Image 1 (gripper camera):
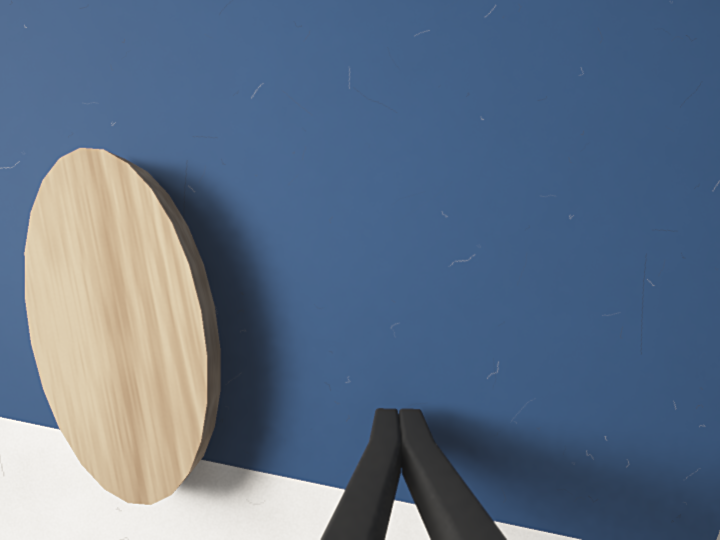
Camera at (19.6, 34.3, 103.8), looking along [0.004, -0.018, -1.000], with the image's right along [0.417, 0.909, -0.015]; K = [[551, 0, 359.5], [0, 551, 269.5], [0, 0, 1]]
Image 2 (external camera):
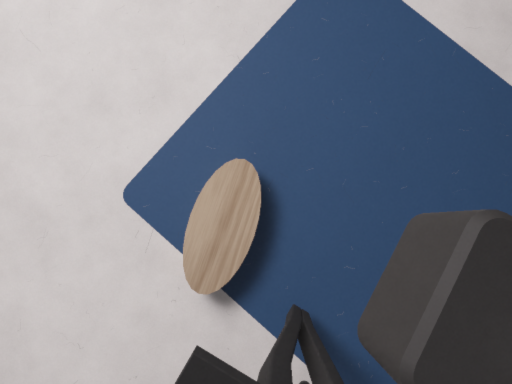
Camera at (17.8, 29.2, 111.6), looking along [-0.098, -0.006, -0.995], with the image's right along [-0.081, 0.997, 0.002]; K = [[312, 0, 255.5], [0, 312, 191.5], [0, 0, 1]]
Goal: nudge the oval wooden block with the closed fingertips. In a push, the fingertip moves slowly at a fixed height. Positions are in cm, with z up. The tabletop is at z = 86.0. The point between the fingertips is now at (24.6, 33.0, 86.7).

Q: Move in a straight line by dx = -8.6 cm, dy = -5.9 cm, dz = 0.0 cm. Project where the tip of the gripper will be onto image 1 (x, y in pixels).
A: (111, 253)

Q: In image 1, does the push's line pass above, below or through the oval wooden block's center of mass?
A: Above it

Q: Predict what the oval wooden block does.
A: It slides, and turns counterclockwise by about 25° (seen from above).

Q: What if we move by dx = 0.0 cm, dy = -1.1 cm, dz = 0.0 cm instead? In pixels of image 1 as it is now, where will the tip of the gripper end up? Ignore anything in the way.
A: (365, 440)
